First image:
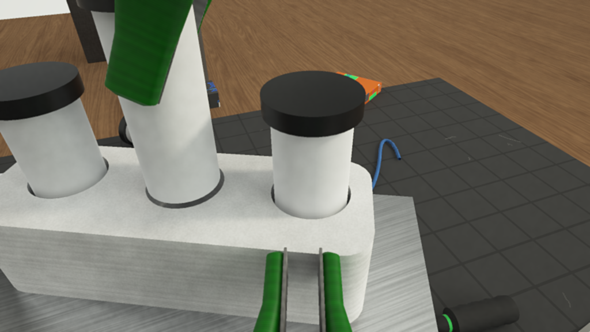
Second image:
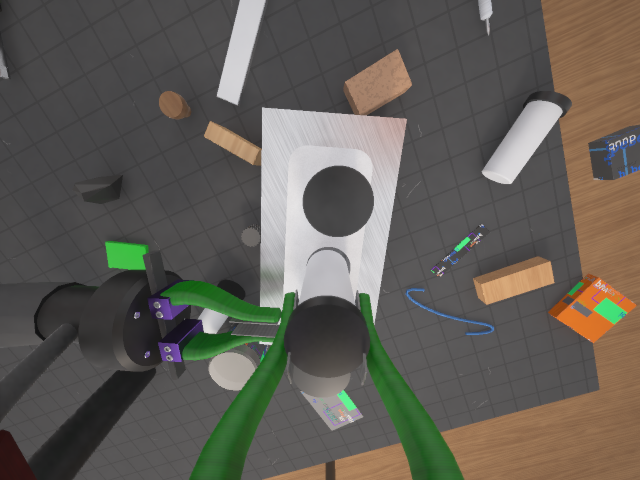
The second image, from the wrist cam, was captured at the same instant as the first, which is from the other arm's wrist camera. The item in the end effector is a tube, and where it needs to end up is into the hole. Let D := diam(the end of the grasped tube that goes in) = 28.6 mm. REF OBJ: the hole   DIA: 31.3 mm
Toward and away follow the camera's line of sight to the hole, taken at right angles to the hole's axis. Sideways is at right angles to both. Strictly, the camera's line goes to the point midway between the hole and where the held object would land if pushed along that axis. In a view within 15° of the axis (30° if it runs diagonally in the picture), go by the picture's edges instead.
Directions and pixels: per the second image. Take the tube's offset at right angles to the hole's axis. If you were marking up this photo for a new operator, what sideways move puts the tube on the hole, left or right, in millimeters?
Right, 1 mm

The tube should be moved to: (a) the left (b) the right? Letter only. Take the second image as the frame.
b

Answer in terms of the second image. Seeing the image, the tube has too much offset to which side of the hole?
The left
